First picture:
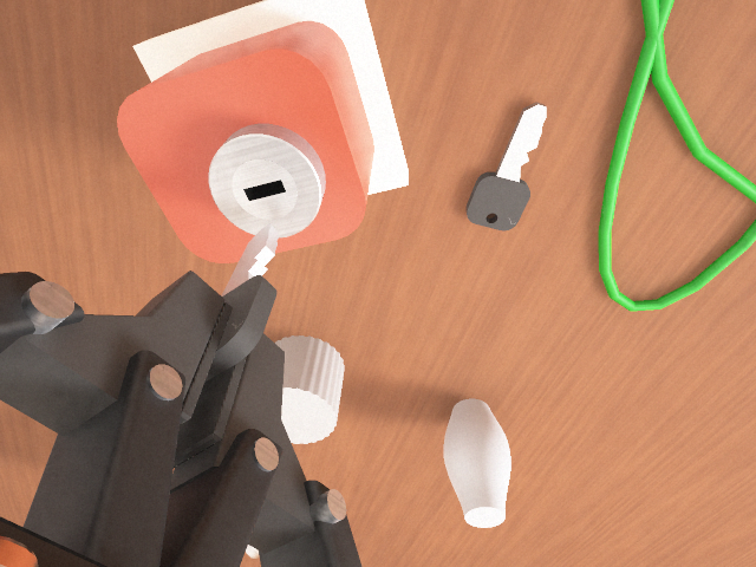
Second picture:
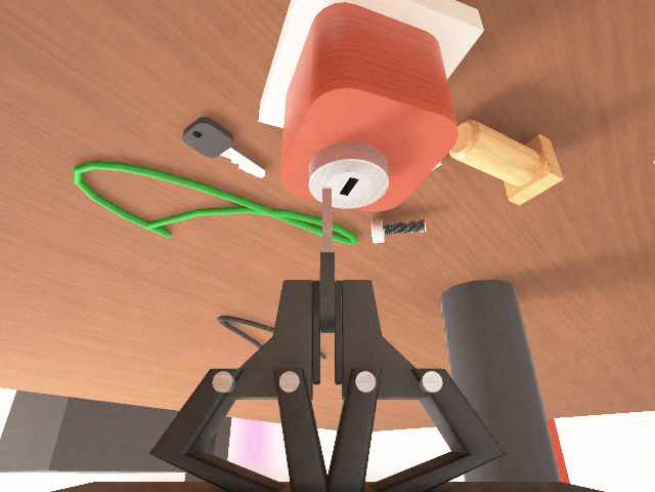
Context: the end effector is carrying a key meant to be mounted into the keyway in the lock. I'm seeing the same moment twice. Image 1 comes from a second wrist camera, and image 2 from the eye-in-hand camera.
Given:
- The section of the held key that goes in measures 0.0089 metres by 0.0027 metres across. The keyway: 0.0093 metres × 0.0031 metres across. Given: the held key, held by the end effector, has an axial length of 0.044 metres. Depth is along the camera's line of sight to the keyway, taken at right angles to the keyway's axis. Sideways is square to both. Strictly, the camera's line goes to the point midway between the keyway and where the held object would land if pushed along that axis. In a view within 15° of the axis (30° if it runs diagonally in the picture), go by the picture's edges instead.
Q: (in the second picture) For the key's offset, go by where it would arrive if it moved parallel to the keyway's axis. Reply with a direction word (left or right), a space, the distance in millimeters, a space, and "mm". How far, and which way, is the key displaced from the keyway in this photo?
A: left 6.9 mm

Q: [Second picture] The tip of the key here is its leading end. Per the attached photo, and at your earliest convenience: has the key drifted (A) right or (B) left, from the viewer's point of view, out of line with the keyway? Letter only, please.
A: B

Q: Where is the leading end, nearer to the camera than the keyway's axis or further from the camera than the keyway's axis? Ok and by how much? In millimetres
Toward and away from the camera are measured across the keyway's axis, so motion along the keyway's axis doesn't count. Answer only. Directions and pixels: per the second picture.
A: nearer, 4.2 mm

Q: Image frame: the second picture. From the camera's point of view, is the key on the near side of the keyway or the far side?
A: The near side.

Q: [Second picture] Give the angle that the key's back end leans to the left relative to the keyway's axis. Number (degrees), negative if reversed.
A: 0

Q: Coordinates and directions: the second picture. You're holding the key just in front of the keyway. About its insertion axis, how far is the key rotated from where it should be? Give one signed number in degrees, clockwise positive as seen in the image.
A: -21°

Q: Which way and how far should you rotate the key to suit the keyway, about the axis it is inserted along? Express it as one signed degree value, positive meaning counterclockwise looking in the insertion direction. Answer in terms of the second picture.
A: -21°
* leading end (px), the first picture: x=269, y=230
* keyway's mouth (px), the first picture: x=264, y=190
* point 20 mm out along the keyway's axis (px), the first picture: x=240, y=235
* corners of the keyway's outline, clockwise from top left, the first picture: x=243, y=189, x=281, y=179, x=286, y=191, x=249, y=201
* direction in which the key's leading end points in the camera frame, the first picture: [0.05, -0.59, 0.80]
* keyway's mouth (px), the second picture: x=348, y=186
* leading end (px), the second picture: x=327, y=189
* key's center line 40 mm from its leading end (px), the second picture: x=327, y=313
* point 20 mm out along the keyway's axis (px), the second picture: x=350, y=240
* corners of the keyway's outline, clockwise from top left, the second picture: x=350, y=177, x=359, y=179, x=347, y=195, x=338, y=193
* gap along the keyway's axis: 4.1 mm
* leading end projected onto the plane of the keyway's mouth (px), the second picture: x=327, y=179
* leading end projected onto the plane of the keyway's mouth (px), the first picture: x=273, y=221

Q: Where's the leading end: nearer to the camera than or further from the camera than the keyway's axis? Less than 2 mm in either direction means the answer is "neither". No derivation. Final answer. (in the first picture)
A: further

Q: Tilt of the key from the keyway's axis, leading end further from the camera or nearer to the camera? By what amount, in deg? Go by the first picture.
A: 0°

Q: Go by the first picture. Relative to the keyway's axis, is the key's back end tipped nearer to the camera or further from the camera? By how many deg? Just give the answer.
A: 0°
